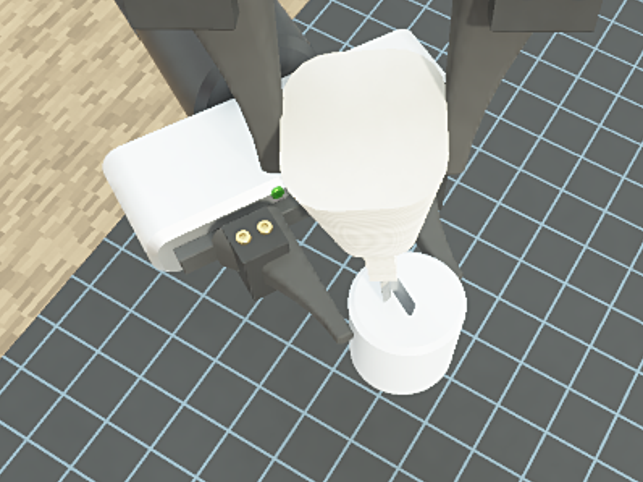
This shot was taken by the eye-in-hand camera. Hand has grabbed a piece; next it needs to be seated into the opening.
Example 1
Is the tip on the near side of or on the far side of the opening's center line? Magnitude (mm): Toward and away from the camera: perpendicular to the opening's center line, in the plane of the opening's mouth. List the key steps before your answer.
Tip at (387, 282), opening at (401, 293)
Gap along the axis ≈ 1.4 mm
Pushed straight in, it lands at (387, 284)
Its miss has a component of 8.0 px to the far side
Scale that way ≈ 2.68 px/mm
Offset = 8.0 / 2.68 = 3.0 mm
=> far side, 3.0 mm

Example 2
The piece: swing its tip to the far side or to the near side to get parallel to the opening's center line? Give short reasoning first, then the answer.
If it were straight, the piece would be seen about 31° from end-on
It's seen about 21° from end-on
Its rear end leans 31 - 21 = 10° to the near side, so its tip points to the far side
=> near side

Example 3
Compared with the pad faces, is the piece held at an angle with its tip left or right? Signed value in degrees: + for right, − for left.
5

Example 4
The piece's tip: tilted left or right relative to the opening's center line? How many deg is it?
right, 4°

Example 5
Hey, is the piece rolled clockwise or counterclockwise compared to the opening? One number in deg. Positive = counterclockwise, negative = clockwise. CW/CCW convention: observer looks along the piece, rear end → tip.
-29

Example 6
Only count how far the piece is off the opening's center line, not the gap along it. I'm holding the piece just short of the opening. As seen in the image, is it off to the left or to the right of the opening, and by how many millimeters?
To the left, 5.0 mm

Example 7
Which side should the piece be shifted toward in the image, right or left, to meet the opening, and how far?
Right, 5.0 mm
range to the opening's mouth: 21.1 cm
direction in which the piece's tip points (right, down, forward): [0.09, 0.21, 0.97]
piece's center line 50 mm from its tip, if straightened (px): (394, 180)
